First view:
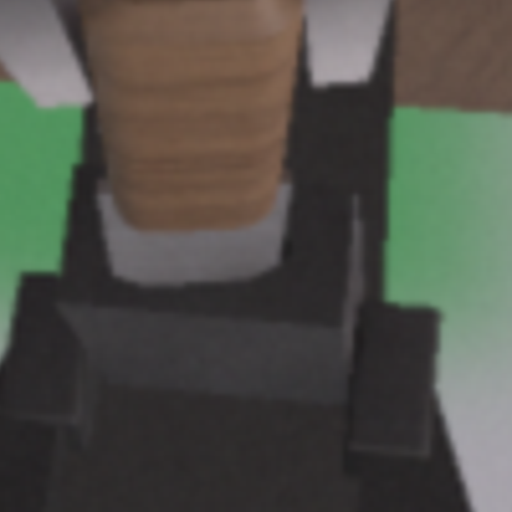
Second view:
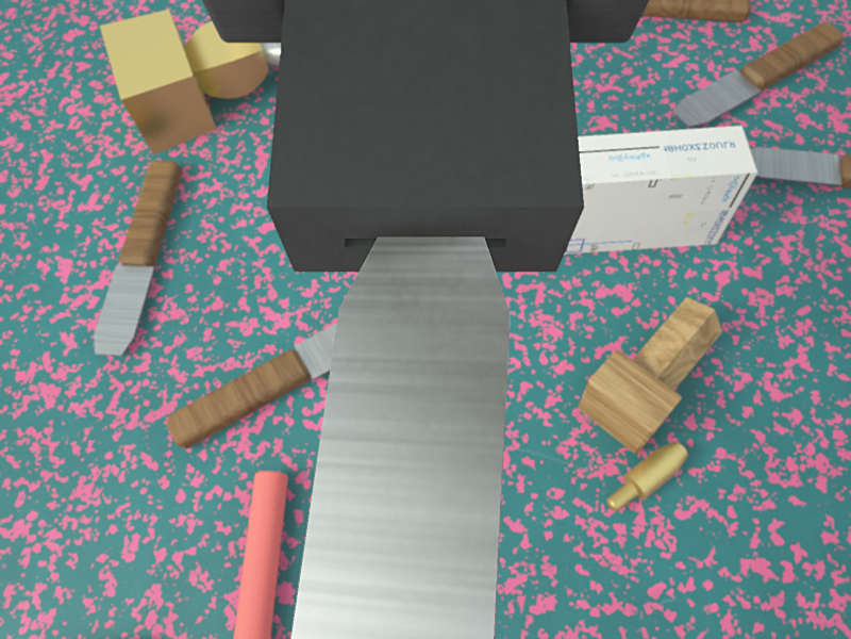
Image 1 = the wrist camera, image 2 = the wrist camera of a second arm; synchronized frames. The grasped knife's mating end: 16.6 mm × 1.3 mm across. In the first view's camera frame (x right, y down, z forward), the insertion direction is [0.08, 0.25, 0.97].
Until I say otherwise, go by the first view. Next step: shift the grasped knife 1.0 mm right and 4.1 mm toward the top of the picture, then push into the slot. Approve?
No. Swing the grasped knife's tail end 4.9° left, pivoting on its tip. Roll it 9.9° clockwise, as seen from its tail end. Then make that move, and slide it straight in.
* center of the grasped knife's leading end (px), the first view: [195, 279]
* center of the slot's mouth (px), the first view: [206, 244]
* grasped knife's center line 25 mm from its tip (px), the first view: [194, 224]
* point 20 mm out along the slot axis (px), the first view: [188, 192]
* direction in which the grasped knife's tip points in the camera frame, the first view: [0.00, 0.21, 0.98]
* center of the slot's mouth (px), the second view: [425, 242]
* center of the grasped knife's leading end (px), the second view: [430, 238]
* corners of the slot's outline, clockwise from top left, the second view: [342, 238], [508, 238], [506, 247], [344, 247]
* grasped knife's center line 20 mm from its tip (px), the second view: [411, 435]
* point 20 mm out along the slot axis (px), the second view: [425, 428]
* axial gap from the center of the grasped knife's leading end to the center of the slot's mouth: 1.6 mm
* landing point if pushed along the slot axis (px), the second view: [430, 224]
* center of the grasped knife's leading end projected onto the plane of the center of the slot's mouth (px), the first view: [196, 282]
